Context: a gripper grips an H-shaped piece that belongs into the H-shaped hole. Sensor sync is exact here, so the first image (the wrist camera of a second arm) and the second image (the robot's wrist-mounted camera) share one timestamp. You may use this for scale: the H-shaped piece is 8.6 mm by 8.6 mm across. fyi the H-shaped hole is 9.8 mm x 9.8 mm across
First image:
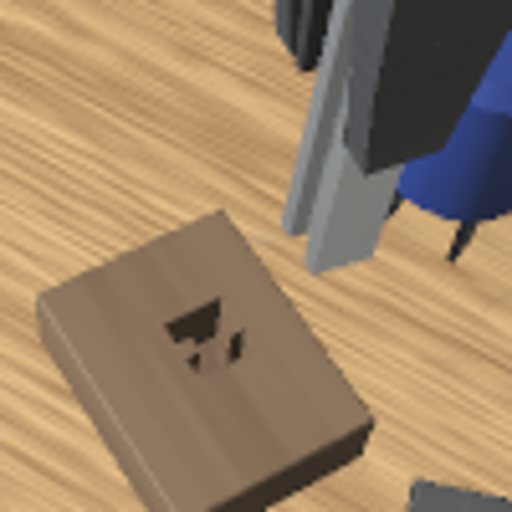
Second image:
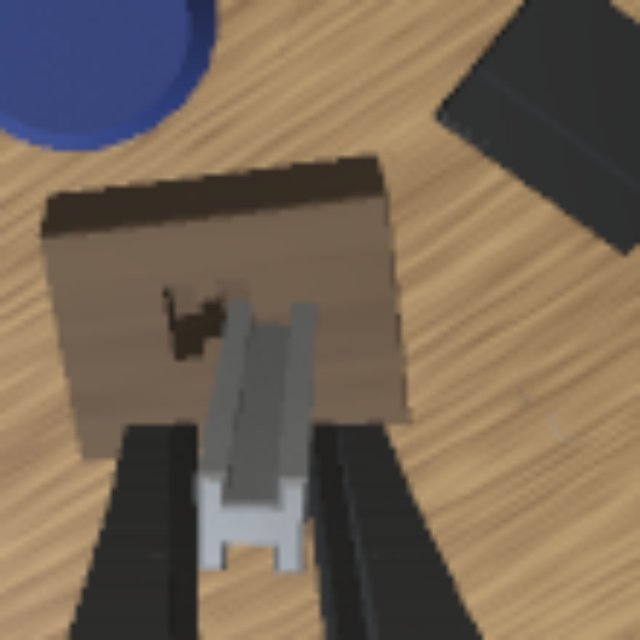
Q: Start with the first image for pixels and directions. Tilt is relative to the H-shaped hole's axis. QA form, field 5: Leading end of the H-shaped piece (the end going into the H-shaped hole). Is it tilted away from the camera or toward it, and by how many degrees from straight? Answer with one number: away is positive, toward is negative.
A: -7°
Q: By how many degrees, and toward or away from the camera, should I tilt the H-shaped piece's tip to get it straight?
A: 7 degrees, away from the camera.
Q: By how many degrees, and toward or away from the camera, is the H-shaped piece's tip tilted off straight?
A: 7 degrees, toward the camera.
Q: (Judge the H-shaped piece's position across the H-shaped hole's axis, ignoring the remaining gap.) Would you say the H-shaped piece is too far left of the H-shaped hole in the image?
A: No
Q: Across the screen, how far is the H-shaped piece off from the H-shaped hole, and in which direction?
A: 12 mm to the right
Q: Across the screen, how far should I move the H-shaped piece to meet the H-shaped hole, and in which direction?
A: 12 mm to the left
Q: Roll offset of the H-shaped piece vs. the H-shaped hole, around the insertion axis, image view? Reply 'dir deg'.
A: cw 8
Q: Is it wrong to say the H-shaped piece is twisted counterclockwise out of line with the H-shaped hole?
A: Yes
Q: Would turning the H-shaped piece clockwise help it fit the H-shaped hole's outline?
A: No.
